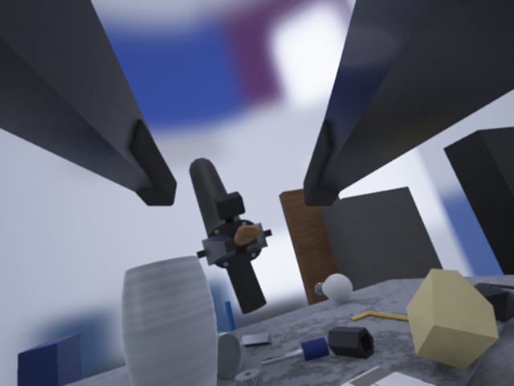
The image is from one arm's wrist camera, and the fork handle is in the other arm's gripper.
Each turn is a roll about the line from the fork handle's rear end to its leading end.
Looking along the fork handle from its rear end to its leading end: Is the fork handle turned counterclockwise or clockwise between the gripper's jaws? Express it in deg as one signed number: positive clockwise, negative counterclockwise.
-16

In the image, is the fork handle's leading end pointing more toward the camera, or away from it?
Toward
